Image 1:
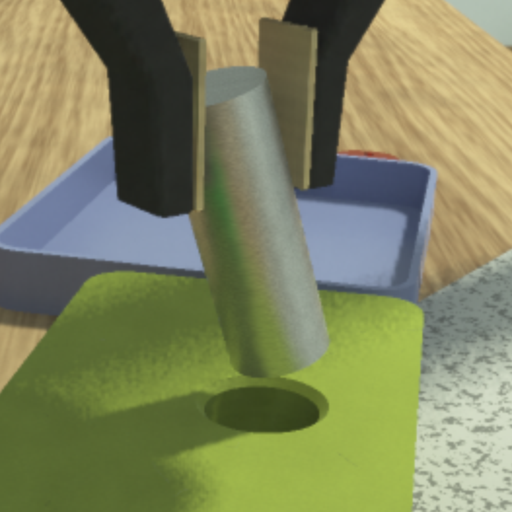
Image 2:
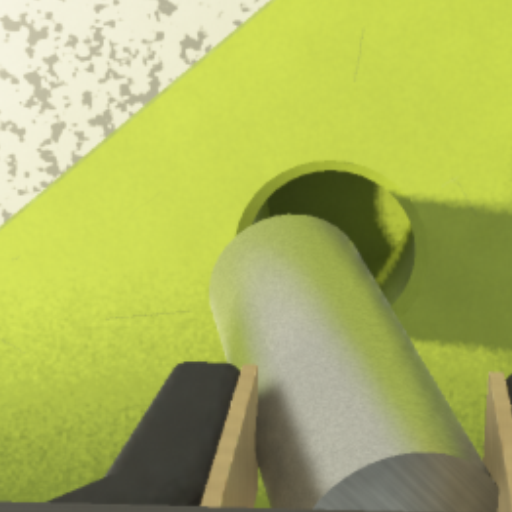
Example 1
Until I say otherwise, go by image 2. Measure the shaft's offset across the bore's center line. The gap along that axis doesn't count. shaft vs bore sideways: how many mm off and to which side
4.6 mm, left
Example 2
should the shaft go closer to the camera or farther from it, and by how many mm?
closer to the camera, 2.1 mm
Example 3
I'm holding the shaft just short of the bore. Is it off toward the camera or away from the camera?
It's off away from the camera.
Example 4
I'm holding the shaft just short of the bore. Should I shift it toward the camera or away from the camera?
I should shift it toward the camera.
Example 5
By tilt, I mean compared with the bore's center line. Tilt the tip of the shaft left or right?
Right
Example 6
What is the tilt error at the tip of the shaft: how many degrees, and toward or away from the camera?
3° toward the camera
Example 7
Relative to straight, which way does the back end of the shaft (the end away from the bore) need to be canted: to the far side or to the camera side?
Camera side
